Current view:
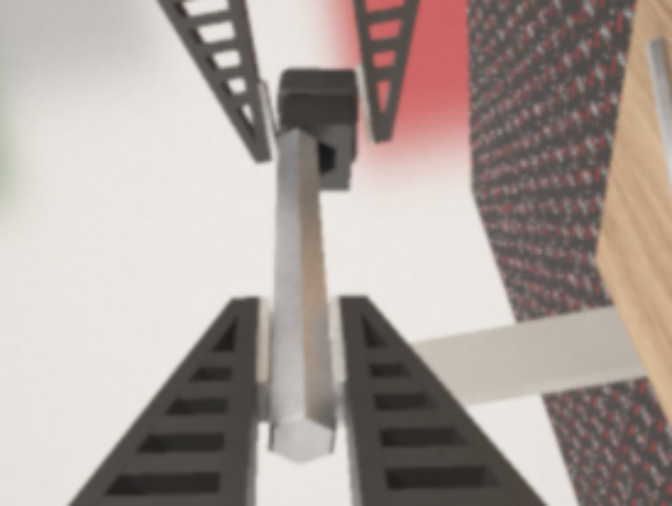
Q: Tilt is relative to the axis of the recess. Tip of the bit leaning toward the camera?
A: No

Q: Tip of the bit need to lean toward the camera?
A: Yes

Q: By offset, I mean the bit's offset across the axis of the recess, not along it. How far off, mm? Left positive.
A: 4 mm

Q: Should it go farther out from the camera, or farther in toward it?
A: Farther out from the camera, 5 mm.

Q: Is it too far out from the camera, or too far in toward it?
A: Too far in toward the camera, 5 mm.

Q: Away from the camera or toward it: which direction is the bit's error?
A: Toward the camera.

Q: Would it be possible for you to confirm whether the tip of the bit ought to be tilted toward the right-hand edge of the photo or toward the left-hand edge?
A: It ought to be tilted toward the right-hand edge.

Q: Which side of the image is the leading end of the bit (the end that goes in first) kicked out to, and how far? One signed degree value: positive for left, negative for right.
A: 3°

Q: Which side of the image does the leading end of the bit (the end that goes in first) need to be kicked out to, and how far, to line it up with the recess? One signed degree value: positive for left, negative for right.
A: -3°
